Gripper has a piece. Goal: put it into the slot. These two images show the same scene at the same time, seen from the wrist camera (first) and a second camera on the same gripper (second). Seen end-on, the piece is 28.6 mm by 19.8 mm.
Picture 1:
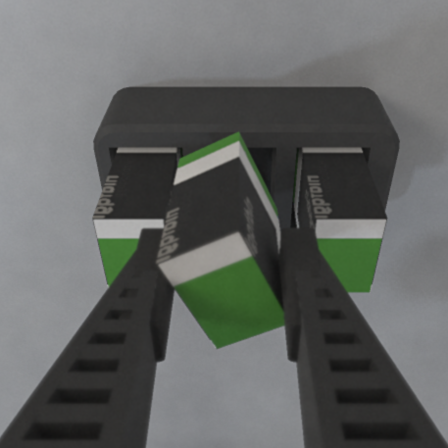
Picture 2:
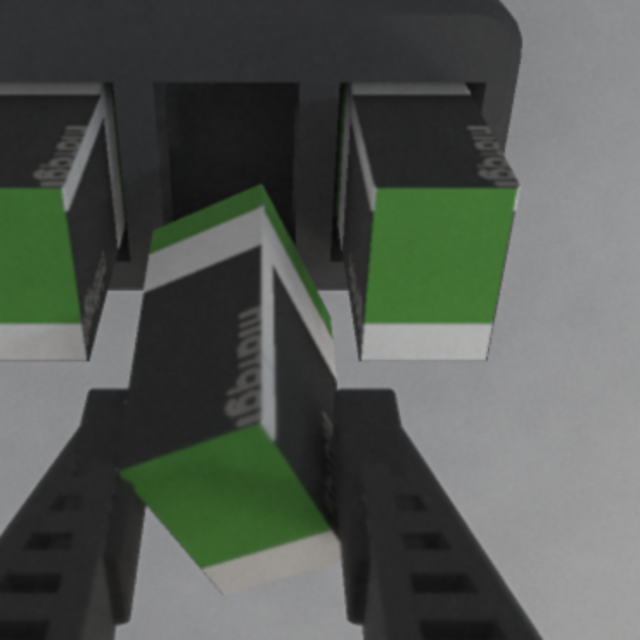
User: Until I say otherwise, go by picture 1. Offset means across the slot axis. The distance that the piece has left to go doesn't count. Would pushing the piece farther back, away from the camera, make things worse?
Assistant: No
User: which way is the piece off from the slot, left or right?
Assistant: left
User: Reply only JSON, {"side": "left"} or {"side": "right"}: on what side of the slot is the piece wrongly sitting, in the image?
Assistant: {"side": "left"}
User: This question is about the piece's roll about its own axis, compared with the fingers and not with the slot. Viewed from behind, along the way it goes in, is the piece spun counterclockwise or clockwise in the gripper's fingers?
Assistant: counterclockwise
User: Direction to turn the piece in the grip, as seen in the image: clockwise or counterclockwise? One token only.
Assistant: clockwise
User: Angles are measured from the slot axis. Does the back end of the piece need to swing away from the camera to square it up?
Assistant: Yes
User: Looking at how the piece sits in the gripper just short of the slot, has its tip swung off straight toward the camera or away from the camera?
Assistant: Its tip has swung 5° away from the camera.
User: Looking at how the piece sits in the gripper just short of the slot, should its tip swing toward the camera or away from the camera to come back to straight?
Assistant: Its tip should swing 5° toward the camera.
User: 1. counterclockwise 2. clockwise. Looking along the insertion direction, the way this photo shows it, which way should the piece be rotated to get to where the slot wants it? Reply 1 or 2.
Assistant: 2
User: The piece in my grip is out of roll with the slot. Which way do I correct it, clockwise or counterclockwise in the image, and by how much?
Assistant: Clockwise, by 25°.
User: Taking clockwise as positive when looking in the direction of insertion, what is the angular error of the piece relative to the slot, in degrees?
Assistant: -25°
